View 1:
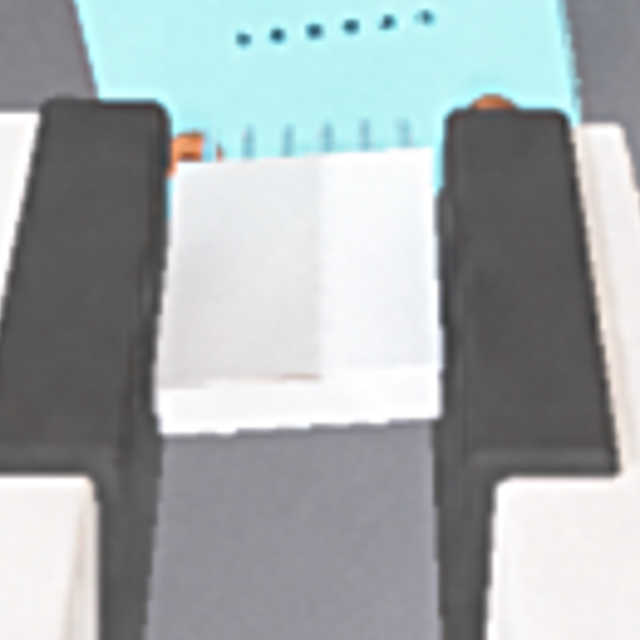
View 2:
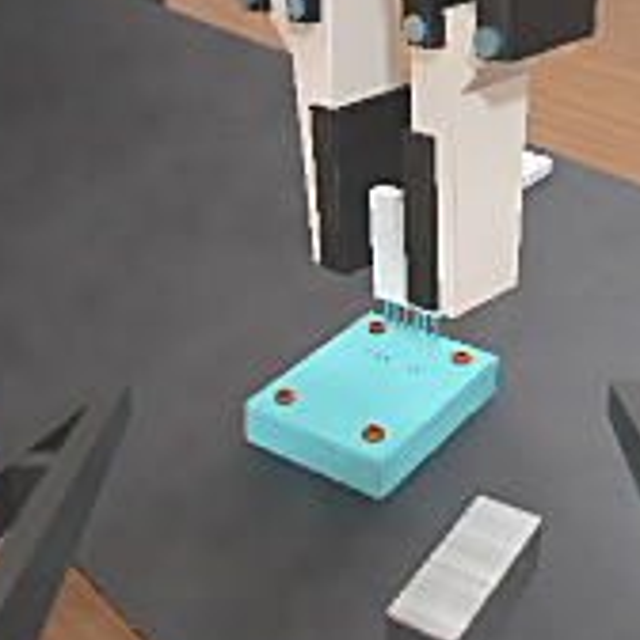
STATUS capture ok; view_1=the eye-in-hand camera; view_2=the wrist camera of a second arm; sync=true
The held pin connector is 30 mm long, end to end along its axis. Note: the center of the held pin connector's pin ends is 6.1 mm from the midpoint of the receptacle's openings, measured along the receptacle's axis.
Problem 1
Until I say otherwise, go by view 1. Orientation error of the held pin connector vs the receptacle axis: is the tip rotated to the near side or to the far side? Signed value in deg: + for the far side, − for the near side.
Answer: +1.1

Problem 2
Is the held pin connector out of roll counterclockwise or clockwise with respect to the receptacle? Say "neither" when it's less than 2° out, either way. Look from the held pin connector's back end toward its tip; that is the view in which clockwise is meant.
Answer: Clockwise

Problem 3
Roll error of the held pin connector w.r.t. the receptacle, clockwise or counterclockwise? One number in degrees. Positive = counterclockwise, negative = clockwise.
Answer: -6.4

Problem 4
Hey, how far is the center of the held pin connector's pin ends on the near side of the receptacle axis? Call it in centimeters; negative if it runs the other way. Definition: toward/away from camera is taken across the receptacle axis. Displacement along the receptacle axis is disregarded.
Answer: -0.42

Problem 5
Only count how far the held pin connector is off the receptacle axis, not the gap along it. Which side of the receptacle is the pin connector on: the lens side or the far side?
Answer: the far side

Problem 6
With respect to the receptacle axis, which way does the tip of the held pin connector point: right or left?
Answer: Left

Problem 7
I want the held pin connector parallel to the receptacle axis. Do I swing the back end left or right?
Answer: Left

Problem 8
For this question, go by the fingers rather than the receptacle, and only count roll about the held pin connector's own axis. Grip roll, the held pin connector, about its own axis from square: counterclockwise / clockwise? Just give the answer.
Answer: Counterclockwise
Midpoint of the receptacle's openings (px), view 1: (333, 30)
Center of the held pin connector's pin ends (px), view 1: (307, 127)
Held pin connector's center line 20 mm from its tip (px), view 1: (302, 298)
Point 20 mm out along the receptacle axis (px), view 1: (310, 190)
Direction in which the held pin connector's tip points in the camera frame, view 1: [-0.07, -0.44, 0.89]
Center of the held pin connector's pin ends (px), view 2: (411, 331)
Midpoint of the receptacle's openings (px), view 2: (393, 360)
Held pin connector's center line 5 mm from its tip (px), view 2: (411, 309)
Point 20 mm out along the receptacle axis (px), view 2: (394, 276)
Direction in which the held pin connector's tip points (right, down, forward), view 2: [0.05, 0.88, 0.47]
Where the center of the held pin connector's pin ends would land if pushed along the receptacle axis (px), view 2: (410, 355)
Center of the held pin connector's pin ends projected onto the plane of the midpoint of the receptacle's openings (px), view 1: (314, 80)

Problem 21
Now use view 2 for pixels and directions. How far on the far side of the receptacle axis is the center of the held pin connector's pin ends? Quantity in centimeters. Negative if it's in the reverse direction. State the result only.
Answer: +0.21

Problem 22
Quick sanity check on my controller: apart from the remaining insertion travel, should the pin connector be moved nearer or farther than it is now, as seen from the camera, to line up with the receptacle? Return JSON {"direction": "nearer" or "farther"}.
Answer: {"direction": "nearer"}
